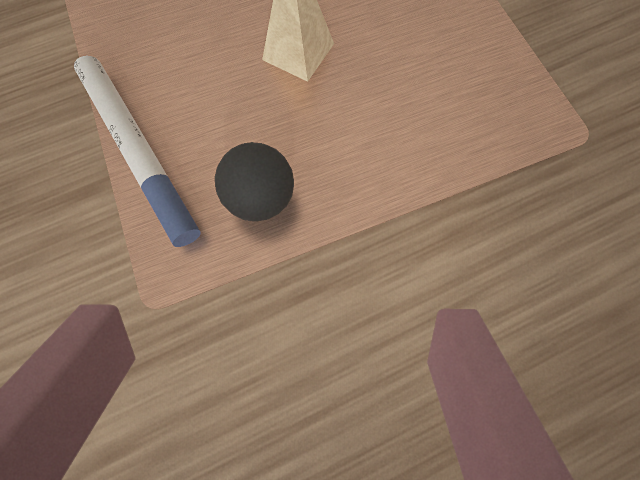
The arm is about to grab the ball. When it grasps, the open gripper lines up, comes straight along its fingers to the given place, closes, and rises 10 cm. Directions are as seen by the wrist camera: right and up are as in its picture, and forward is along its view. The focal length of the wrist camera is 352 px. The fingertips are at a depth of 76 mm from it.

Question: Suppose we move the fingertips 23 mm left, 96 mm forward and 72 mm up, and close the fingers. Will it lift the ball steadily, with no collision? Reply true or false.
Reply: false

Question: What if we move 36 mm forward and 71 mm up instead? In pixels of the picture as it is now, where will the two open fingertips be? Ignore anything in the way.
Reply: (189, 82) and (395, 82)

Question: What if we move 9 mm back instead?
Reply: (103, 345) and (446, 350)

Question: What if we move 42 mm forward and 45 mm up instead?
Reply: (195, 166) and (391, 167)

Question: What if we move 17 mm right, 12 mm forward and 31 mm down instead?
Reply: (222, 441) and (485, 446)

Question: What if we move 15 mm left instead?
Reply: (59, 333) and (361, 337)

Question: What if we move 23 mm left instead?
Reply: (22, 333) and (324, 337)

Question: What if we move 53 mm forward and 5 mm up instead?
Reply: (206, 281) and (385, 283)

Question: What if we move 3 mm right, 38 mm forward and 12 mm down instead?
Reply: (200, 340) and (403, 342)
